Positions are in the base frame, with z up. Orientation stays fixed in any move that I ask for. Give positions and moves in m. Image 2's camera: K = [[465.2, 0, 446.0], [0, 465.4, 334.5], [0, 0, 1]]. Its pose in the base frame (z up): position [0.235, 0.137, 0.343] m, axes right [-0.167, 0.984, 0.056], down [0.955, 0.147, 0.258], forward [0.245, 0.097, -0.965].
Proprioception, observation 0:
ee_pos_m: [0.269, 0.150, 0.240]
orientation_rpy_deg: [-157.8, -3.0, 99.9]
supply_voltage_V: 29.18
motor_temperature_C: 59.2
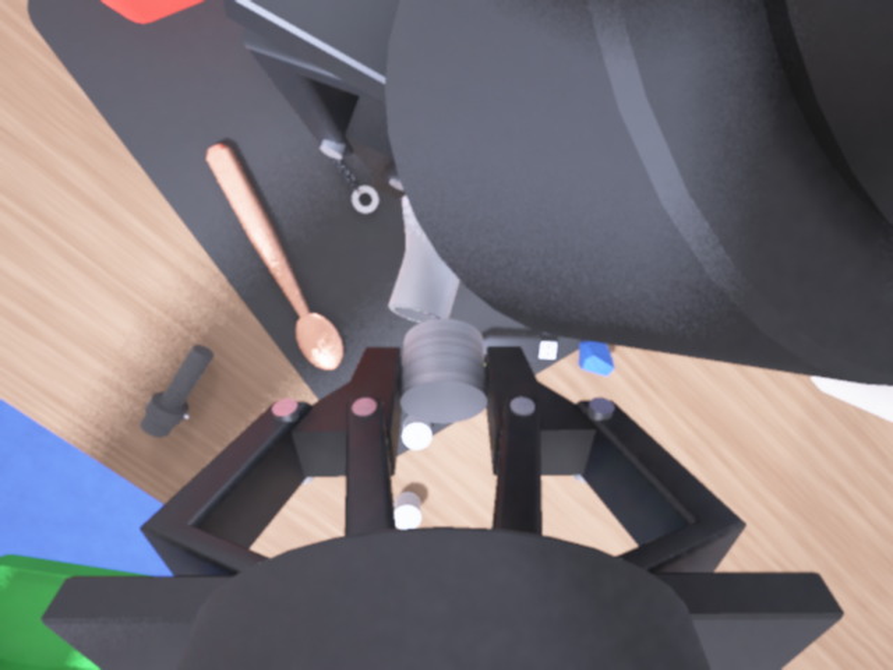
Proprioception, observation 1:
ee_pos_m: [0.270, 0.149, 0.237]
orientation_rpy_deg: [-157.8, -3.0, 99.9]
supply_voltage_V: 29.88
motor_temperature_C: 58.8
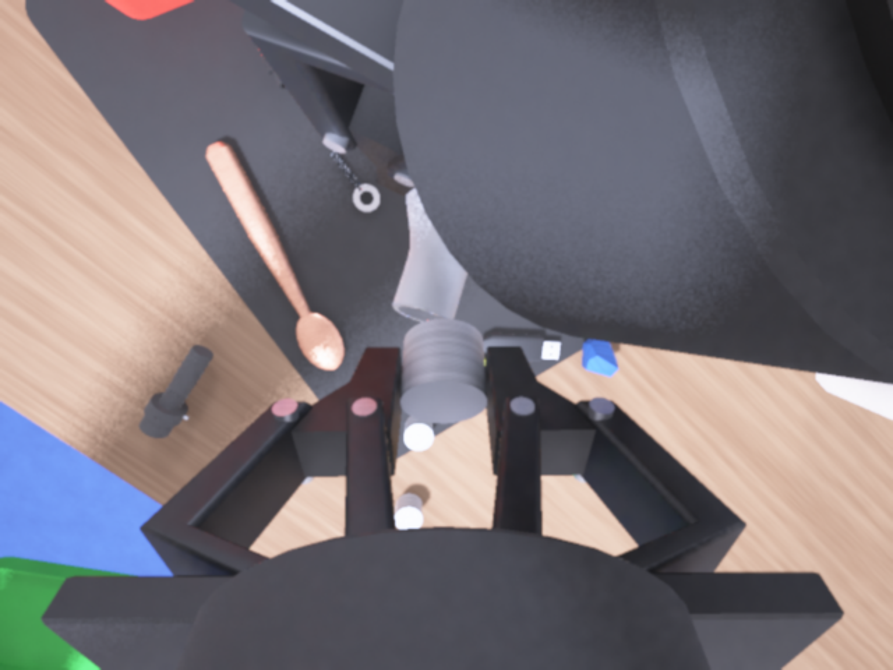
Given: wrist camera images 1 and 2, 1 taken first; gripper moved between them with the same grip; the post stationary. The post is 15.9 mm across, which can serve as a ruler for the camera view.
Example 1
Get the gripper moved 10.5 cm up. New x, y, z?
[0.270, 0.149, 0.342]

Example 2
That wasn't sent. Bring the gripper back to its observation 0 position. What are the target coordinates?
[0.269, 0.150, 0.240]

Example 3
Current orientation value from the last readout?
[-157.8, -3.0, 99.9]
